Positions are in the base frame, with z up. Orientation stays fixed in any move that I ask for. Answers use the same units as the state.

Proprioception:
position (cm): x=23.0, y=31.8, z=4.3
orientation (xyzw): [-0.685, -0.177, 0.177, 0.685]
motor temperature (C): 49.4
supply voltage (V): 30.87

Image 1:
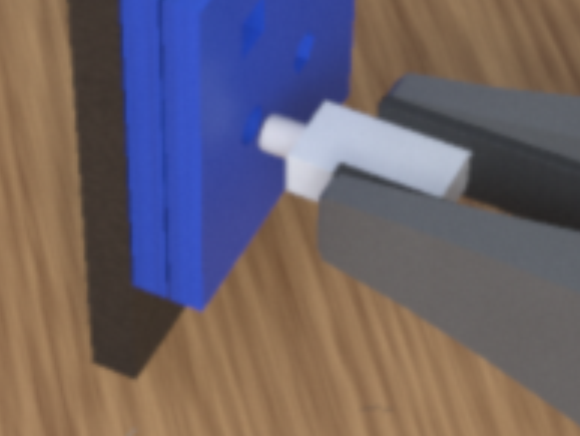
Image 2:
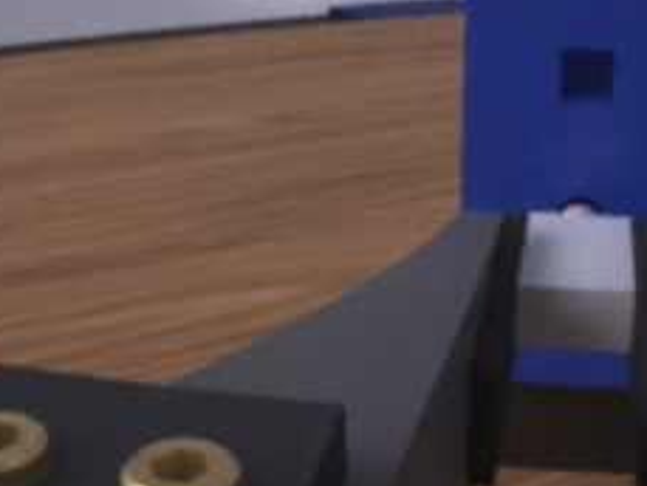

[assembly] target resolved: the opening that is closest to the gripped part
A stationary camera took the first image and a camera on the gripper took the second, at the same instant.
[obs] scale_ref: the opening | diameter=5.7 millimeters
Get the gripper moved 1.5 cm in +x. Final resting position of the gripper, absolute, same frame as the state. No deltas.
x=24.5, y=31.8, z=4.3
